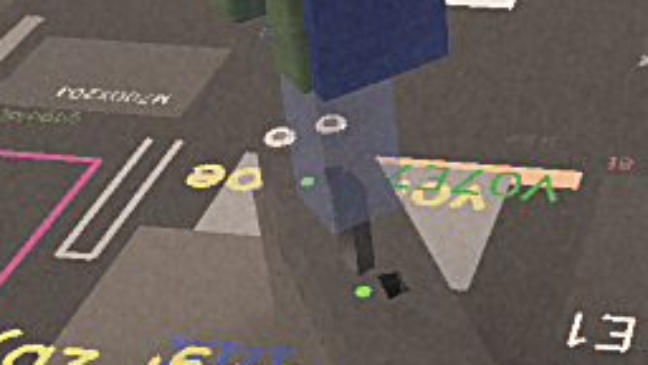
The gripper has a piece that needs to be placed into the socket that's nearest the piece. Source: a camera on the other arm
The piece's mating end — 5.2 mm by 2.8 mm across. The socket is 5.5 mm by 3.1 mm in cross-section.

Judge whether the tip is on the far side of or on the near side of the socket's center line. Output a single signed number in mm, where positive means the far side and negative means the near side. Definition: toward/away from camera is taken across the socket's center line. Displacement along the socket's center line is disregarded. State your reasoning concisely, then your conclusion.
Tip at (358, 263), socket at (393, 284)
Gap along the axis ≈ 5.8 mm
Pushed straight in, it lands at (362, 293)
Its miss has a component of 5.0 px to the near side
Scale that way ≈ 4.82 px/mm
Offset = 5.0 / 4.82 = 1.0 mm
Final answer: -1.0
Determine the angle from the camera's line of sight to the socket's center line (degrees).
47 deg
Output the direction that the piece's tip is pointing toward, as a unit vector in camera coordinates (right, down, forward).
[-0.03, 0.82, 0.58]
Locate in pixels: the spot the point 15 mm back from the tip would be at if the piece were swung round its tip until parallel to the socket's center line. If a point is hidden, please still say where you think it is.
(347, 178)
